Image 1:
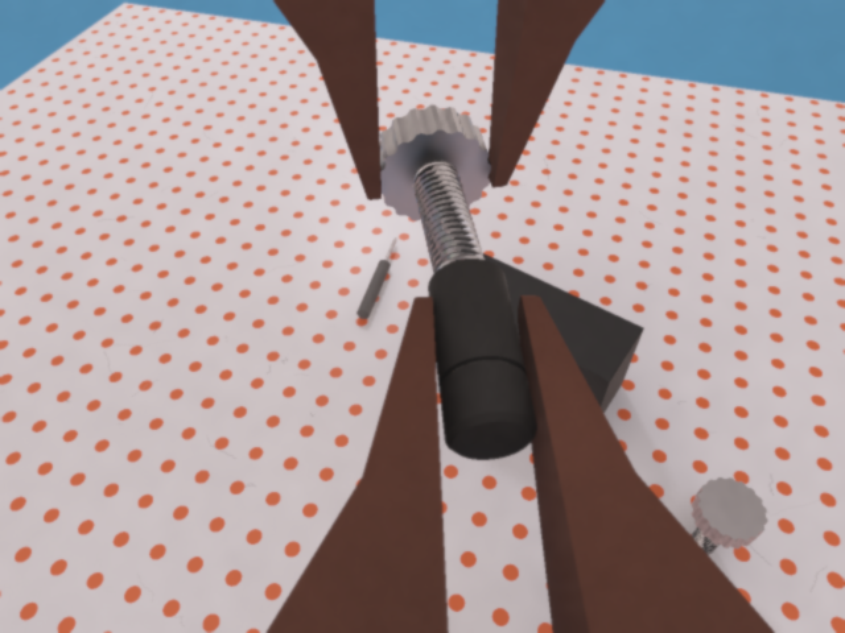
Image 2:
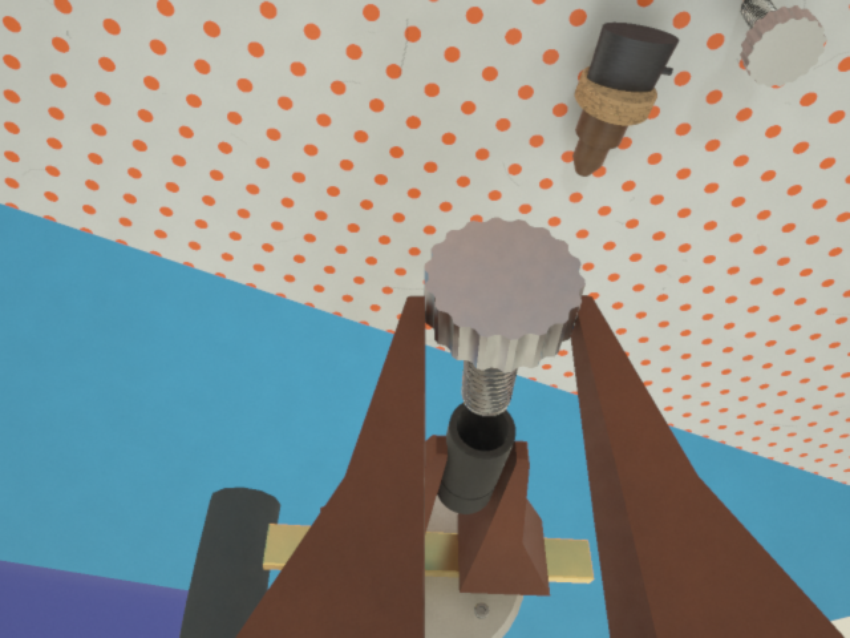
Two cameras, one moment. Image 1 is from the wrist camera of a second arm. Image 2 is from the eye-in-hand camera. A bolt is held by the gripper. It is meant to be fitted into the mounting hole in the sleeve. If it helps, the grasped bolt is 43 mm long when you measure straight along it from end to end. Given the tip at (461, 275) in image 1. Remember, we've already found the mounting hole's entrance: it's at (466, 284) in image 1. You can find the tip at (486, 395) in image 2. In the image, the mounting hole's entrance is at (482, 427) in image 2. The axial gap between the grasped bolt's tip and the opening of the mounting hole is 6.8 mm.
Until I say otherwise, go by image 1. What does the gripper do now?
Swing the bolt's back end 5° right, pivoting on its tip. Shift the bolt 0.8 mm right and 4.6 mm to the near side. Then push it straight in.
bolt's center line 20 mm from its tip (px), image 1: (444, 213)
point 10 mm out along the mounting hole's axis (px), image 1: (461, 249)
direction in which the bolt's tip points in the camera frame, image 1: [0.16, 0.78, -0.60]
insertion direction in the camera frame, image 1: [0.08, 0.78, -0.62]
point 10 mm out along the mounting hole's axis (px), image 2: (489, 405)
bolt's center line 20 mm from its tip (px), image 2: (493, 346)
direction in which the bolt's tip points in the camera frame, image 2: [0.00, 0.60, 0.80]
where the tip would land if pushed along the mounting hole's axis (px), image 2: (481, 409)
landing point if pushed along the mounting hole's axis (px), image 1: (465, 299)

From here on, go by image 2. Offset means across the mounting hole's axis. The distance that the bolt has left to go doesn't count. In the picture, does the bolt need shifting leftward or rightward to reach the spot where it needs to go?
It needs shifting rightward.

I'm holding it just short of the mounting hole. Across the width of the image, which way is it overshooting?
To the left.

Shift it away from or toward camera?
Toward
